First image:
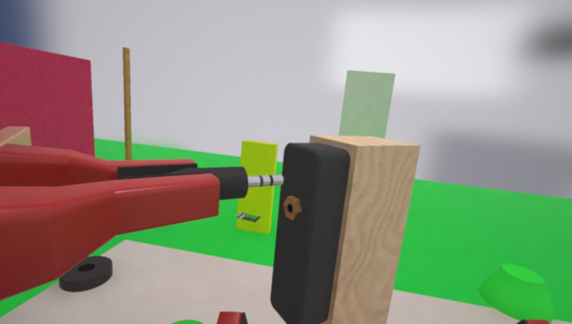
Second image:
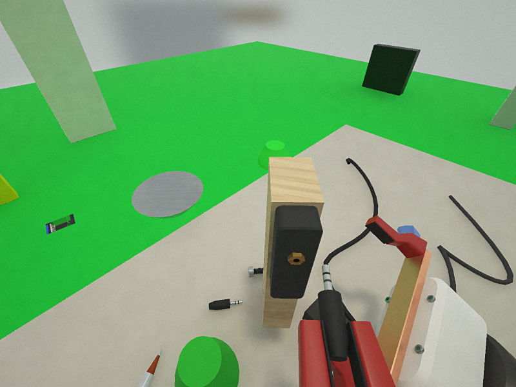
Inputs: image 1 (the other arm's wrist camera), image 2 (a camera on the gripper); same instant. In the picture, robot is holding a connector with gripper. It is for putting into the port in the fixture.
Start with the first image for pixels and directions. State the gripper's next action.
Tilt the connector's tail end 5° toward the viewer, pivoting on its leading end. Shift the connector 10.5 mm toward the bottom of the picture and 15.5 mm away from the viewer. Then guide it straight in.
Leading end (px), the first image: [282, 179]
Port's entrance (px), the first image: [290, 208]
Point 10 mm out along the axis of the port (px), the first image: [268, 211]
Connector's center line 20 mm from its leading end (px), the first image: [223, 183]
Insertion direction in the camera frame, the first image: [0.82, -0.04, 0.57]
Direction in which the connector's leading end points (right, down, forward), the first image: [0.87, -0.02, 0.50]
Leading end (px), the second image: [325, 265]
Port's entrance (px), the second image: [296, 260]
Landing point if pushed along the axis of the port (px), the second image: [320, 243]
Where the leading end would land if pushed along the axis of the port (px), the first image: [311, 177]
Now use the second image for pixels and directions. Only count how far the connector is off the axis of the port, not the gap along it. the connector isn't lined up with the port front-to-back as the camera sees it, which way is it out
forward, toward the camera
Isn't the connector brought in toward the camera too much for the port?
Yes
